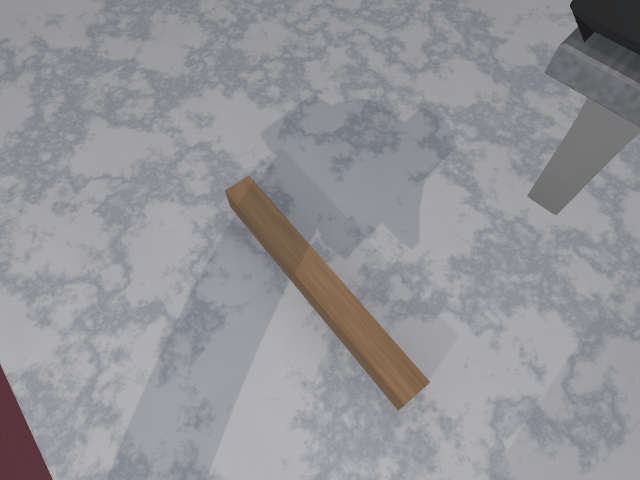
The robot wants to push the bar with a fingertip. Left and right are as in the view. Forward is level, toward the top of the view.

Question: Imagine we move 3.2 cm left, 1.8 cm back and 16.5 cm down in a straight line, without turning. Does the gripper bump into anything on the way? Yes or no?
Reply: Yes
